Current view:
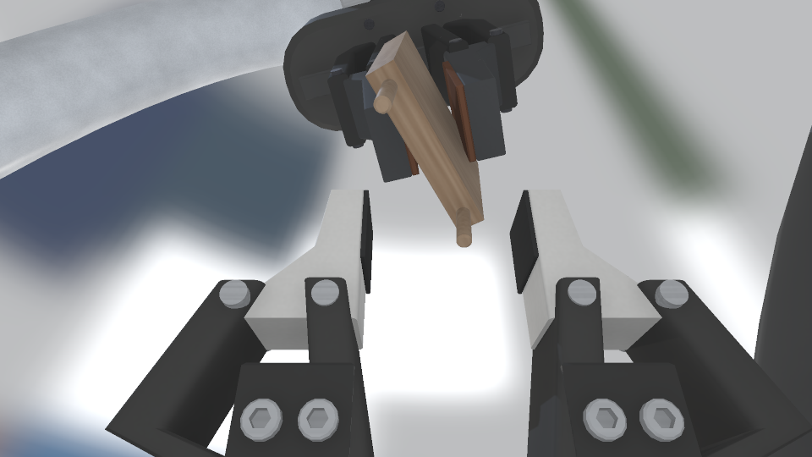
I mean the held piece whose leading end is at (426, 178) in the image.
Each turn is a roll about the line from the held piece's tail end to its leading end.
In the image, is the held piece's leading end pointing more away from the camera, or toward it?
toward
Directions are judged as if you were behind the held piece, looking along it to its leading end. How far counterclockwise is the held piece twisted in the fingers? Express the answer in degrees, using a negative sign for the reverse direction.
-17.0
